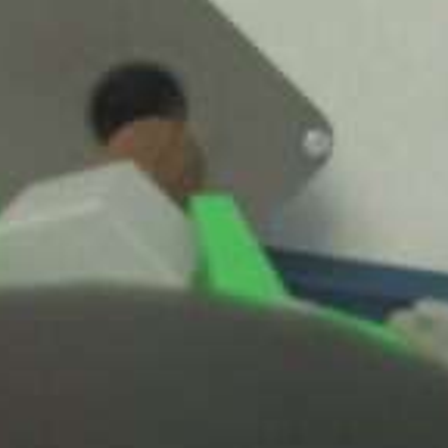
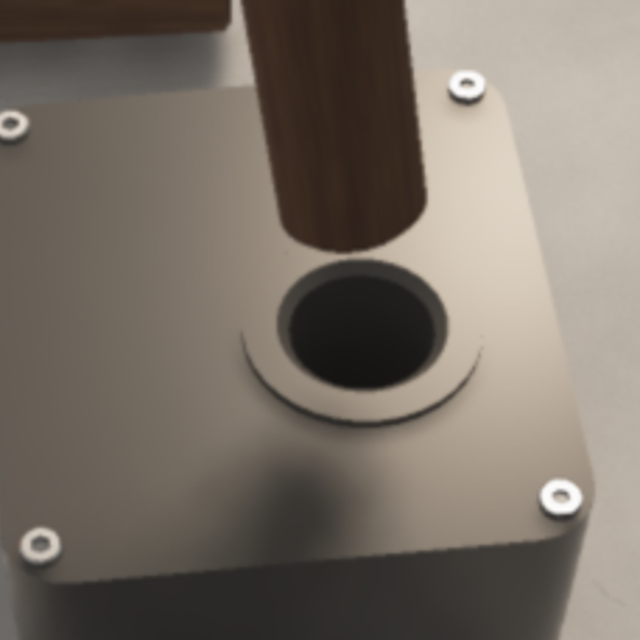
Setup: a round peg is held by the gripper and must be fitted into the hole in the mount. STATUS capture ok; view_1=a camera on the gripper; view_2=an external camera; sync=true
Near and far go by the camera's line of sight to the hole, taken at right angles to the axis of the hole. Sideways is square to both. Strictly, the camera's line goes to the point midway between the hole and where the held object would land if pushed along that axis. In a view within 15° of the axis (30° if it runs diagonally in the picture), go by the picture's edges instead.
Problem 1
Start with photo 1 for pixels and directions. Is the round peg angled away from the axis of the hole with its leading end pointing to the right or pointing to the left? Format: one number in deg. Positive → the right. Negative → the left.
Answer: +12
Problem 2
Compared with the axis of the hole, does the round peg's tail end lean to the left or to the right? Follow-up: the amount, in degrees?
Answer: 12 degrees left
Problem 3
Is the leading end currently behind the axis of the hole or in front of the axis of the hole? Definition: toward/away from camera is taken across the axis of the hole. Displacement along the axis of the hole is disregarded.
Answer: behind
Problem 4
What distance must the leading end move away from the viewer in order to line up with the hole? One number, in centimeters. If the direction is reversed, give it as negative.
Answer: -0.34
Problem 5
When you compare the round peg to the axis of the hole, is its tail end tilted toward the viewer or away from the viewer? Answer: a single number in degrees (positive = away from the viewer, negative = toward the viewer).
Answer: -9
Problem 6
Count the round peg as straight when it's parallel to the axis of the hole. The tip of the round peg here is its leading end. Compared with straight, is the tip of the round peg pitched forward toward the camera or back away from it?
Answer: The tip is pitched back away from the camera.
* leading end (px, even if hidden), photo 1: (155, 167)
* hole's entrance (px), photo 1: (140, 115)
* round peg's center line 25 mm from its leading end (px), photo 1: (136, 202)
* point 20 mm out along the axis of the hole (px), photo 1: (152, 140)
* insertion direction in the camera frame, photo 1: [-0.06, -0.24, 0.97]
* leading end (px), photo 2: (354, 214)
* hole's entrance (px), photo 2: (362, 324)
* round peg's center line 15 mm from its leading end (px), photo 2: (340, 118)
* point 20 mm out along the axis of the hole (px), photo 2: (369, 228)
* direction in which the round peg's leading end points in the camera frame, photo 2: [0.18, 0.67, 0.72]
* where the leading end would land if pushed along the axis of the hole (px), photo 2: (346, 339)
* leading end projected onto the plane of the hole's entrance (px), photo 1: (140, 132)
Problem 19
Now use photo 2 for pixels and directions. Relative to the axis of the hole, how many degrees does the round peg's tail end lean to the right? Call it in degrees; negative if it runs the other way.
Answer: -10
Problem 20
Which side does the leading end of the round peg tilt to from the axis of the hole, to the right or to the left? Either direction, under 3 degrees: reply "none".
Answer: right
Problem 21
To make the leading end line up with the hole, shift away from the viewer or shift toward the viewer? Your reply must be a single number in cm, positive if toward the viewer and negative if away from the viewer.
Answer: -0.31
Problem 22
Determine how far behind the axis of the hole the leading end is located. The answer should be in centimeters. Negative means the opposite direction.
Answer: -0.31
